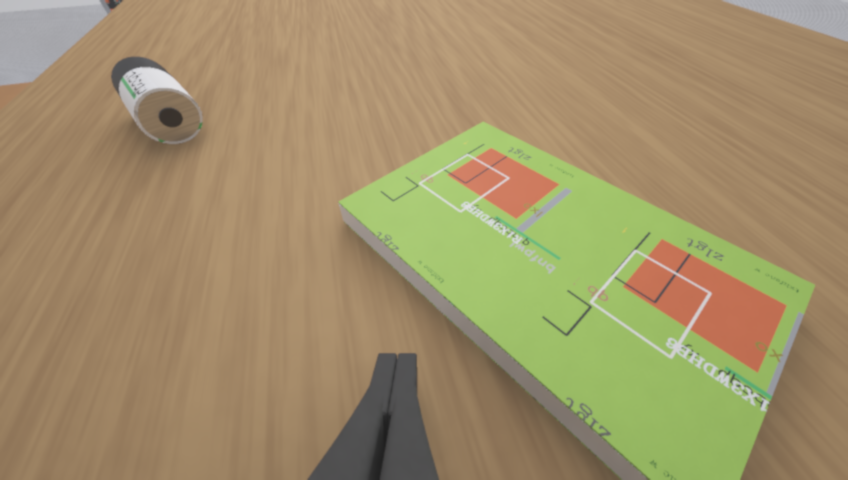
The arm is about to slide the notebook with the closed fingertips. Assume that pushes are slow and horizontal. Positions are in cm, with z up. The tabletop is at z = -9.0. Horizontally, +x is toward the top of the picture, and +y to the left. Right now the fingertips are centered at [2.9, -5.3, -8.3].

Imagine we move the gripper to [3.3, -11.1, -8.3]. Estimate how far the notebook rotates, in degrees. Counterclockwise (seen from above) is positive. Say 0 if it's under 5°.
16
